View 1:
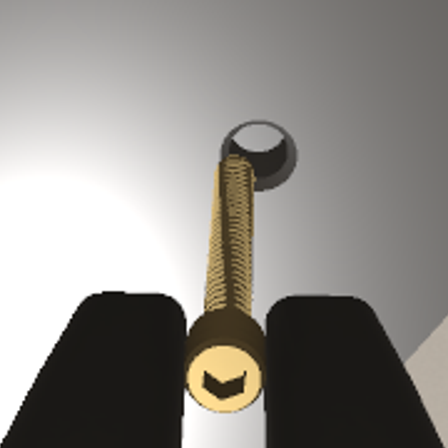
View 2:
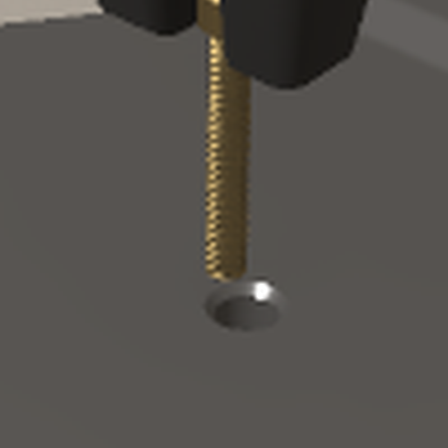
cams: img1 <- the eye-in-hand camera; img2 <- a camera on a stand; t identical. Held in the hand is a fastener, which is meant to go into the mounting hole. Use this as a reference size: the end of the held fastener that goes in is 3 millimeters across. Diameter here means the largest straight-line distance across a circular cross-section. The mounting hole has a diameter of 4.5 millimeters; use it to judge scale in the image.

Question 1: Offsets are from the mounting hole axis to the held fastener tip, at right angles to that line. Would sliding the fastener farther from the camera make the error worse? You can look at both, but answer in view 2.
Yes
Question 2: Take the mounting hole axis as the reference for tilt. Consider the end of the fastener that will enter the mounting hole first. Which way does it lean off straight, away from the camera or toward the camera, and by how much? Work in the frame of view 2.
Toward the camera, 3°
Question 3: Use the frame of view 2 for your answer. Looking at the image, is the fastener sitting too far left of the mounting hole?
Yes
